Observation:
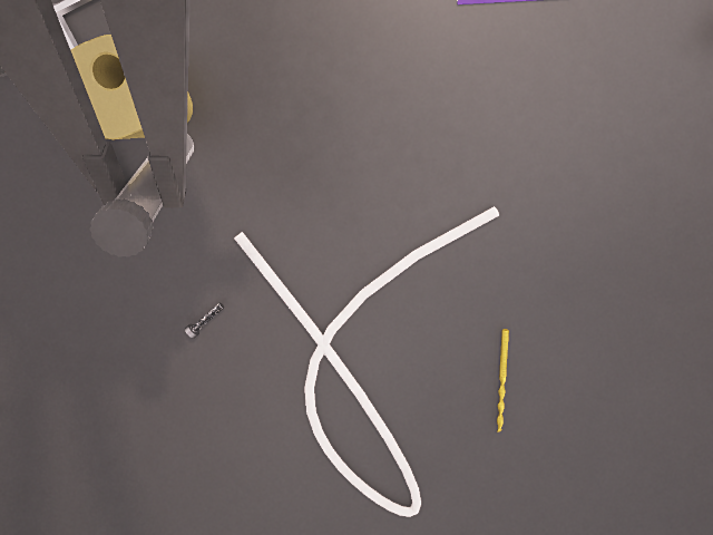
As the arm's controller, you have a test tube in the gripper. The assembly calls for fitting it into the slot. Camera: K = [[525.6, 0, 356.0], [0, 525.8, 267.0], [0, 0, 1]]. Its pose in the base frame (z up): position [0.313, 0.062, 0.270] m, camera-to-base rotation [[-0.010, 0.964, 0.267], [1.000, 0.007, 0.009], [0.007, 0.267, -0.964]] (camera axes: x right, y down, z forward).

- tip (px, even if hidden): (178, 143)
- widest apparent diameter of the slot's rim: 36 px
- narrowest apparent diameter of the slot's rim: 31 px
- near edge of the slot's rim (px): (124, 72)
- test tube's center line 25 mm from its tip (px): (162, 169)
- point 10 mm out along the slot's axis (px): (96, 69)
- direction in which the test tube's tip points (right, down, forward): [-0.06, -0.53, 0.84]
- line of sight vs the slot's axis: 24°
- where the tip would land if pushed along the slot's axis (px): (195, 141)
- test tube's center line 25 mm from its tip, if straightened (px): (154, 147)
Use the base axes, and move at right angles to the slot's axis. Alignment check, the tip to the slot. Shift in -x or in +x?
-x
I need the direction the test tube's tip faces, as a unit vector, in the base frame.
[-0.29, -0.06, -0.96]
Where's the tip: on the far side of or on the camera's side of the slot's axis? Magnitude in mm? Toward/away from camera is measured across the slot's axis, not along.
34.0 mm to the camera's side
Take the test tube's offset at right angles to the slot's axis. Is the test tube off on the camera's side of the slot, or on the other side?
the camera's side
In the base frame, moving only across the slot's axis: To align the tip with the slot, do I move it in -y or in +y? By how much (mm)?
32.4 mm -y
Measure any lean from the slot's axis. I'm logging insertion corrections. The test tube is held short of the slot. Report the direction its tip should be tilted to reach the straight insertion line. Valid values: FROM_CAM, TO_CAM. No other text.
TO_CAM
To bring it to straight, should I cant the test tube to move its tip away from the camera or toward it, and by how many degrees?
Tip toward the camera, 5°
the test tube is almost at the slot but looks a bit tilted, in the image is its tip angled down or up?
its tip is angled up.
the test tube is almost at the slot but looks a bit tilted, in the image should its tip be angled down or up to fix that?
its tip should be angled down.
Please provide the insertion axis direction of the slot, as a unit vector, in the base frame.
[0.00, 0.00, -1.00]
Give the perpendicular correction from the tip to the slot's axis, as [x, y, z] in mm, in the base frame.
[-26.8, -32.4, 0.0]
